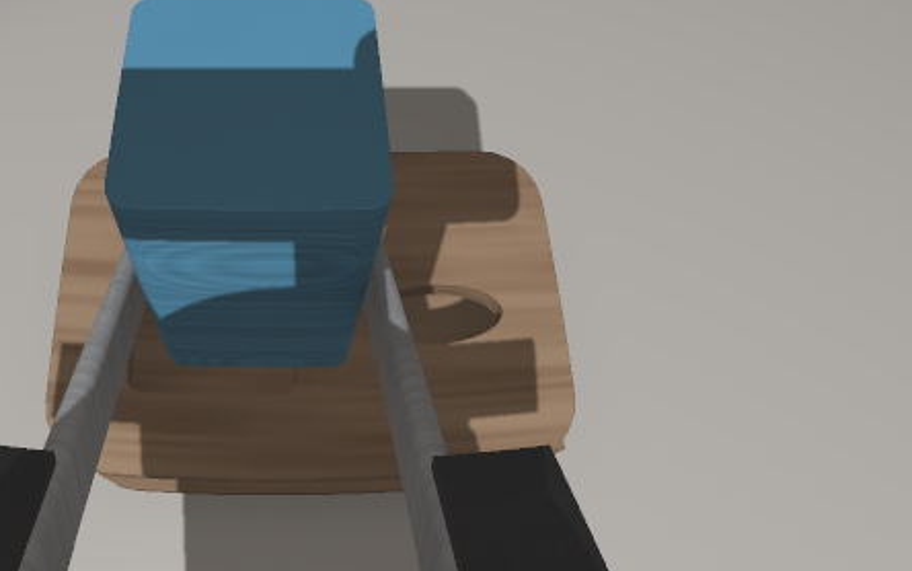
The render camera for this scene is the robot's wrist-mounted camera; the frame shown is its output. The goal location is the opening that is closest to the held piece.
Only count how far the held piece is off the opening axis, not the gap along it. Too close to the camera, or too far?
Too far.

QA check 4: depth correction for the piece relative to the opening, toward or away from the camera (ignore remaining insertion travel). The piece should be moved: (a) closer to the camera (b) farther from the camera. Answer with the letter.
a

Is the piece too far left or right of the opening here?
right

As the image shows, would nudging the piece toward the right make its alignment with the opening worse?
Yes

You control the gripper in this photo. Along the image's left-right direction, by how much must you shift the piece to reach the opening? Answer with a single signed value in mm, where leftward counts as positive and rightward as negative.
+11.9 mm

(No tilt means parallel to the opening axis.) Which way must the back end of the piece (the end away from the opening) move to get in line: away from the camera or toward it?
Toward it
